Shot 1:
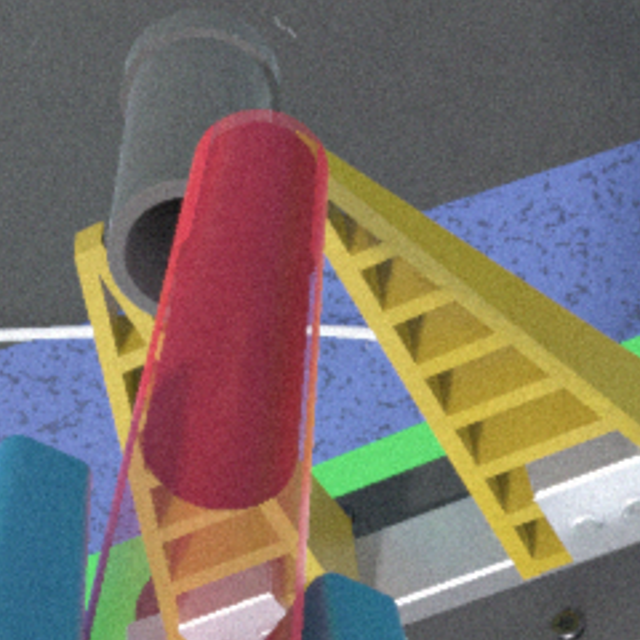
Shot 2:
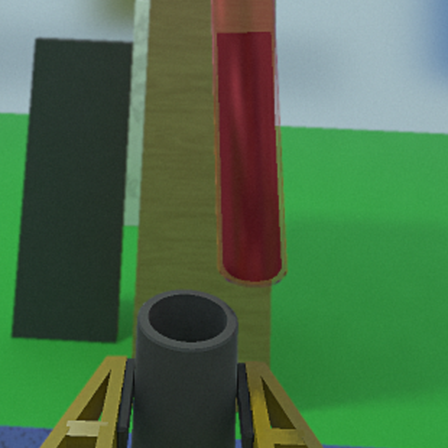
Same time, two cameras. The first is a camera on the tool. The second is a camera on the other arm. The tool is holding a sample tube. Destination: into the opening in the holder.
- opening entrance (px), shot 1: (190, 255)
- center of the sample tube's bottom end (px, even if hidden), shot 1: (261, 167)
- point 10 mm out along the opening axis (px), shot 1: (188, 296)
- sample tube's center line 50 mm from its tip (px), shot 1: (226, 400)
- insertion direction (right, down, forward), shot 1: [0.08, -0.45, 0.89]
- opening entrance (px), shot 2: (187, 316)
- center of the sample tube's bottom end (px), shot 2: (252, 272)
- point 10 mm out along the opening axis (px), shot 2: (189, 268)
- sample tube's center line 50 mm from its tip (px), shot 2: (244, 61)
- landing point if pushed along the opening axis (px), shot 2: (251, 295)
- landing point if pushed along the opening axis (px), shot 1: (260, 148)
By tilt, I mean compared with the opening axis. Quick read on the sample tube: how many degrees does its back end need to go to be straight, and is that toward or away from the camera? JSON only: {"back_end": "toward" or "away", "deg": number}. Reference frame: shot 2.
{"back_end": "toward", "deg": 2.9}
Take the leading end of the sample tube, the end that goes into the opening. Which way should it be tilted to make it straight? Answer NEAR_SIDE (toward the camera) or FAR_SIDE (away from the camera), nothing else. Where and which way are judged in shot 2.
FAR_SIDE
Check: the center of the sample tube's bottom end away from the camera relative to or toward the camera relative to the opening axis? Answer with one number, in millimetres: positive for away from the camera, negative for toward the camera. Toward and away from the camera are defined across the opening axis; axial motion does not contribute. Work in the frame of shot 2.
11
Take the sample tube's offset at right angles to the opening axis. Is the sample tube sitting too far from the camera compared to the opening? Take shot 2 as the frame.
Yes
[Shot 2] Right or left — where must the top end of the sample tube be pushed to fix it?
It must be pushed to the right.
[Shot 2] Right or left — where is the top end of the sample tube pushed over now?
It is pushed over to the left.
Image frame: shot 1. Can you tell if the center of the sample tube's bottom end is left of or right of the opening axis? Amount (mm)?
right, 9 mm
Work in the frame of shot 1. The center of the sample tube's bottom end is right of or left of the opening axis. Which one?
right
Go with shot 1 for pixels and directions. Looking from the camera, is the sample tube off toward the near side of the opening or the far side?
Near side
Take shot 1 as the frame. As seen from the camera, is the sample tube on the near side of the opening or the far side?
near
